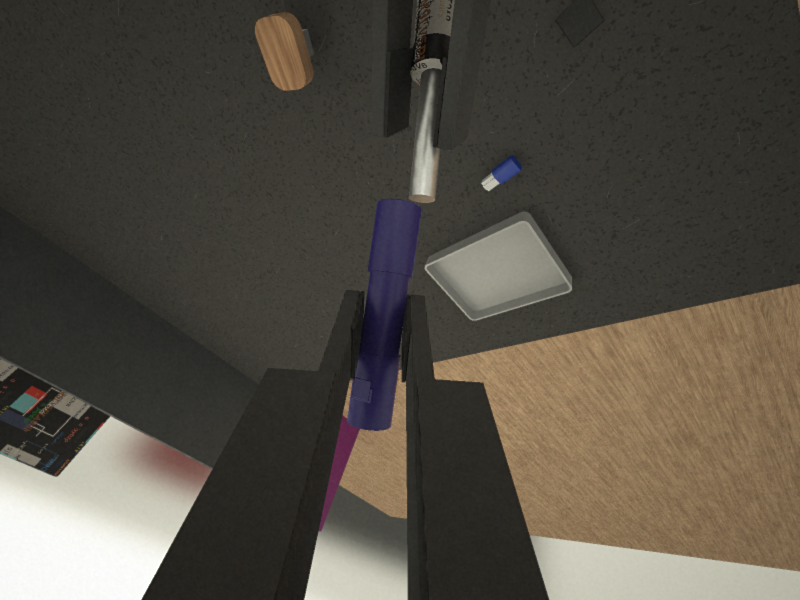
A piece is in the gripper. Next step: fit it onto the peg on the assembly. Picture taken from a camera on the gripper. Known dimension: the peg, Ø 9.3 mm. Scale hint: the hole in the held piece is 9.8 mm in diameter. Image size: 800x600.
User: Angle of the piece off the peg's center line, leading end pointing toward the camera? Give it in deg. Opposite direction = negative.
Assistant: -1

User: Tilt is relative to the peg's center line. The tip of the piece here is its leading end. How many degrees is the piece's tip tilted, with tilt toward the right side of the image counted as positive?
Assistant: 2°
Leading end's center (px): (399, 205)
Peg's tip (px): (421, 198)
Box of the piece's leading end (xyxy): [377, 198, 421, 212]
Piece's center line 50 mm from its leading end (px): (379, 347)
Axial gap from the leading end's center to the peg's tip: 3 mm
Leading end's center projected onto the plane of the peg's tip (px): (400, 197)
